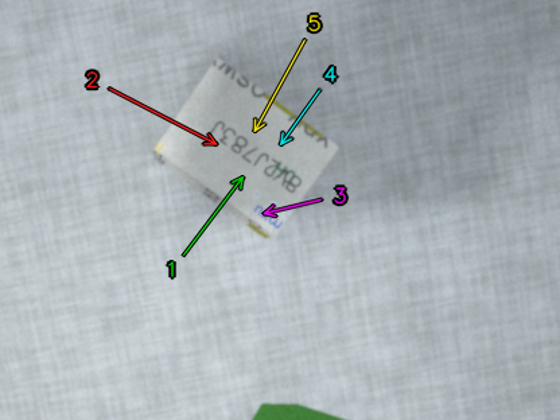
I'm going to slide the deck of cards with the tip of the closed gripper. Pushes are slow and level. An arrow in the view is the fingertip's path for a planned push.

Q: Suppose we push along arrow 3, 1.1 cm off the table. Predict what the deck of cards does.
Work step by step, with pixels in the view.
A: The push goes from (321, 199) to (264, 213).
In the view, it goes mostly left.
The center of mass is at (242, 153).
The push's line passes below the center of mass.
Pushing left, below the center of mass, turns it clockwise.
Answer: It slides, and turns clockwise by about 25° (seen from above).
